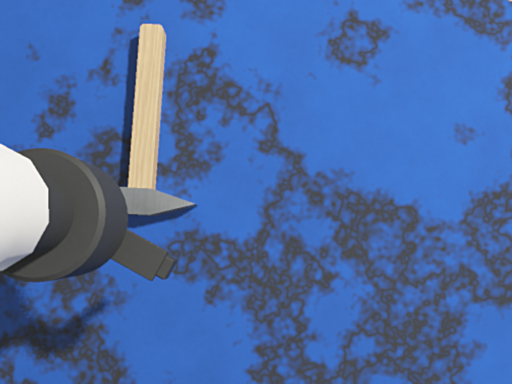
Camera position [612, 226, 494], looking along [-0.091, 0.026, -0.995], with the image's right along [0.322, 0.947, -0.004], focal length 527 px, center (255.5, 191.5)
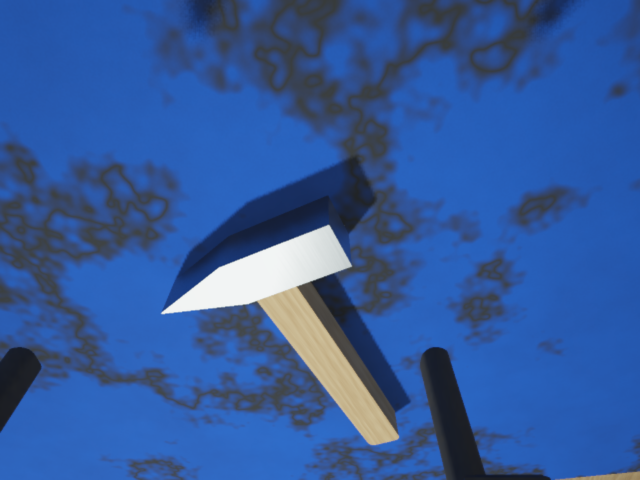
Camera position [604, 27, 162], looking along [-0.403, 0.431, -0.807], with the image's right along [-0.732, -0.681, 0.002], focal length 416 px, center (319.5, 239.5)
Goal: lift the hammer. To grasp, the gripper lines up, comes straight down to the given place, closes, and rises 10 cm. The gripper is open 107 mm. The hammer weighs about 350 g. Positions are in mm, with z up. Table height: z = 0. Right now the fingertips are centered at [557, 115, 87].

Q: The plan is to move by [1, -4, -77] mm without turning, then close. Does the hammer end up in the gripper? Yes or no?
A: No

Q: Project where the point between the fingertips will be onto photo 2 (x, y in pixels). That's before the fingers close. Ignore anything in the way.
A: [265, 205]

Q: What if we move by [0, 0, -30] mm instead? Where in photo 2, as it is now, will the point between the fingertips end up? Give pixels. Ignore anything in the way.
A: [245, 285]

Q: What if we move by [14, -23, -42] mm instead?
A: [260, 199]

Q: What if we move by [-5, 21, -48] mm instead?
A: [231, 290]

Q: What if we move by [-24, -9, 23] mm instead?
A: [313, 458]

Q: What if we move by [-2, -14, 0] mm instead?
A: [266, 336]

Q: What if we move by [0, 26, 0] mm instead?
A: [181, 396]

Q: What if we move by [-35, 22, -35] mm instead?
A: [284, 348]

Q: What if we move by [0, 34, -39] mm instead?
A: [196, 316]
